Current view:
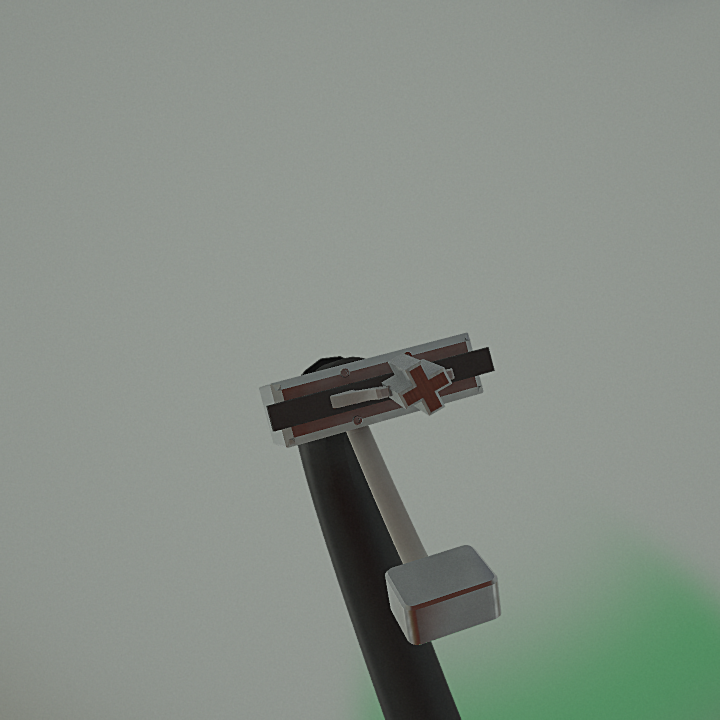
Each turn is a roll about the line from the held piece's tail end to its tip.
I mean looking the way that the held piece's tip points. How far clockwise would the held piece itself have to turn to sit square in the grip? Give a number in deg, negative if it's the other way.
-15.7
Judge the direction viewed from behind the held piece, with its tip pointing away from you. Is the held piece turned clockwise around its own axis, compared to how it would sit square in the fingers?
Yes
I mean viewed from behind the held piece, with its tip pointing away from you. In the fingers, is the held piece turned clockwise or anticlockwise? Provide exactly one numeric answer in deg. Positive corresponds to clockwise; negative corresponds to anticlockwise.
15.7
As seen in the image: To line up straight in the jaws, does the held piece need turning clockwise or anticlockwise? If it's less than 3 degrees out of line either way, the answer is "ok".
Clockwise
